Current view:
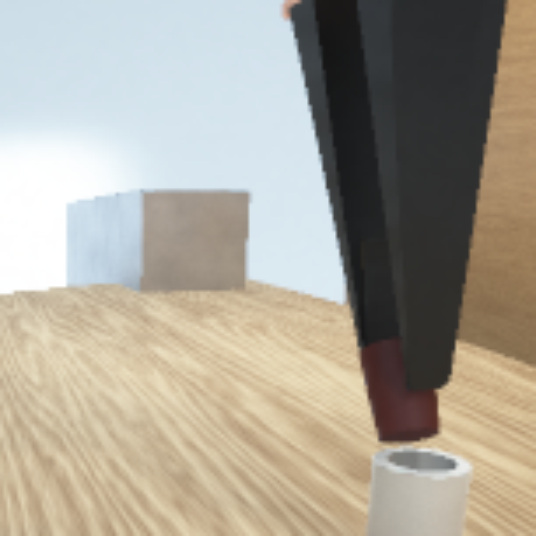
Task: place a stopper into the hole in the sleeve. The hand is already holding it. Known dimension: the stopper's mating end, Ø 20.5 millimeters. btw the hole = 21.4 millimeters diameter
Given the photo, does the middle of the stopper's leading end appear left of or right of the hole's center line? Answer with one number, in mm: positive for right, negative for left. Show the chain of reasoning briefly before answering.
Bottom at [409, 436], hole at [422, 460]
Gap along the axis ≈ 7.8 mm
Pushed straight in, it lands at [407, 461]
Its miss has a component of 15.4 px left
Scale that way ≈ 3.37 px/mm
Offset = 15.4 / 3.37 = 4.6 mm
=> -4.6

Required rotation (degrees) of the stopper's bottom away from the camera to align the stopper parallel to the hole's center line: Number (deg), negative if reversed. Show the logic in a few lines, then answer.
If it were straight, the stopper would be seen about 76° from end-on
It's seen about 102° from end-on
Its top leans 102 - 76 = 26° away from the camera, so its bottom points toward the camera
=> +26

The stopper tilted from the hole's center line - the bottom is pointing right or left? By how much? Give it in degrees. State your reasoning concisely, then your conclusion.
Bottom at [409, 436]
20 mm back along its center line: [398, 372]
If it were straight, that would be at [416, 370]
The difference has a component of 17.6 px left
At about 3.46 px/mm, that's 17.6 / 3.46 = 5.1 mm
Its top leans asin(5.1 / 20) = 15° that way, so its bottom points right
=> Right, 15 deg
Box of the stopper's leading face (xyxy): [379, 428, 440, 443]
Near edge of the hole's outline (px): [421, 470]
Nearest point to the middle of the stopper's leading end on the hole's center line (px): [425, 436]
